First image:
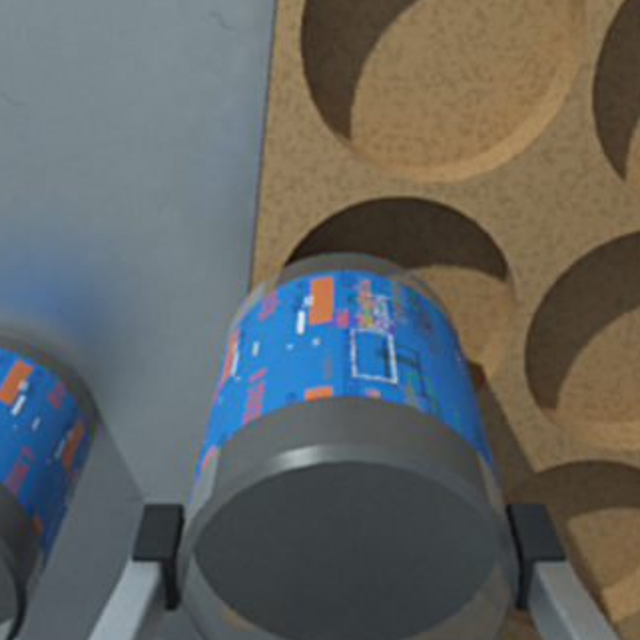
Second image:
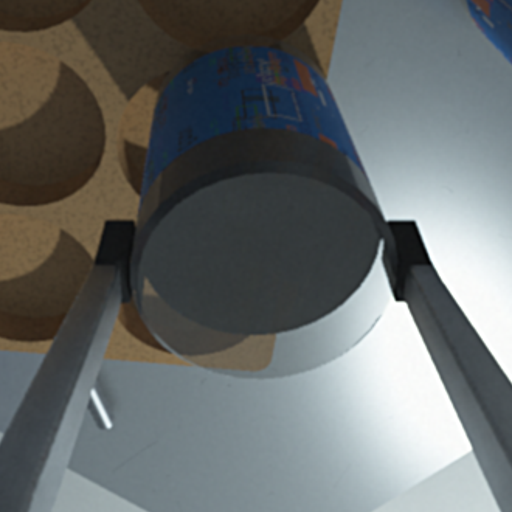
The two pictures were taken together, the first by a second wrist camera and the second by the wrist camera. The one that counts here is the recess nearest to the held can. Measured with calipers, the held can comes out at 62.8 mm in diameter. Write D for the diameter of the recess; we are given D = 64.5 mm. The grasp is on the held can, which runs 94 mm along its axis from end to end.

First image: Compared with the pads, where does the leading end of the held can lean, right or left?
right

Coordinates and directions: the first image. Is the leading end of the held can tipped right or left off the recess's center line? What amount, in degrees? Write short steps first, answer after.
Leading end at (342, 362)
50 mm back along its center line: (344, 464)
If it were straight, that would be at (351, 458)
The difference has a component of 8.0 px left
At about 4.52 px/mm, that's 8.0 / 4.52 = 1.8 mm
Its back end leans asin(1.8 / 50) = 2° that way, so its leading end points right
=> right, 2 degrees

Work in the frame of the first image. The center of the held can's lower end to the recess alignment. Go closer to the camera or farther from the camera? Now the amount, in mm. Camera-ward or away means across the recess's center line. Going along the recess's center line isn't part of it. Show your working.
The first image: leading end at (342, 362), recess at (393, 318)
The second image: leading end at (244, 120), recess at (206, 149)
Let g be the gap along the axis, d the offset away from the first image's camera, and s the offset to the right in the first image
s ≈ -15.0 mm
In the first image it looks 8.2 mm out along the axis: 0.39 g + 0.92 d + 0.07 s = 8.2
In the second image it looks -10.6 mm out along the axis: 0.47 g - 0.86 d + 0.2 s = -10.6
Solving: g = 1.3 mm, d = 9.5 mm
=> closer, 9.5 mm

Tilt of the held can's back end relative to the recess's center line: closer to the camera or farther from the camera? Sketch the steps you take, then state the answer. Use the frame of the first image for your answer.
If it were straight, the held can would be seen about 25° from end-on
It's seen about 27° from end-on
Its back end leans 27 - 25 = 2° farther from the camera, so its leading end points closer to the camera
=> farther

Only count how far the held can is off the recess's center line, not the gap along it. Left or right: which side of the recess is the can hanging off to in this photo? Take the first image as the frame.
left

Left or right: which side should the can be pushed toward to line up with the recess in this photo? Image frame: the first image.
right
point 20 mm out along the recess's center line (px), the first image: (400, 349)
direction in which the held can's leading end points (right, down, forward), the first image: [0.03, -0.53, 0.85]
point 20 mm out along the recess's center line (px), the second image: (205, 177)
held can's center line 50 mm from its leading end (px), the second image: (253, 191)
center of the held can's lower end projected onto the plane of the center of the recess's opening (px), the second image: (244, 118)
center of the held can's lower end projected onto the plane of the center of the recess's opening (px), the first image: (342, 360)

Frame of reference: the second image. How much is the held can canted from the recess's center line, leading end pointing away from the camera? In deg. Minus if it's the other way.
2

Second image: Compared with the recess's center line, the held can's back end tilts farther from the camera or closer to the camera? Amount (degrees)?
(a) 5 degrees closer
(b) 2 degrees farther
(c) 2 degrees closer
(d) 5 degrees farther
c
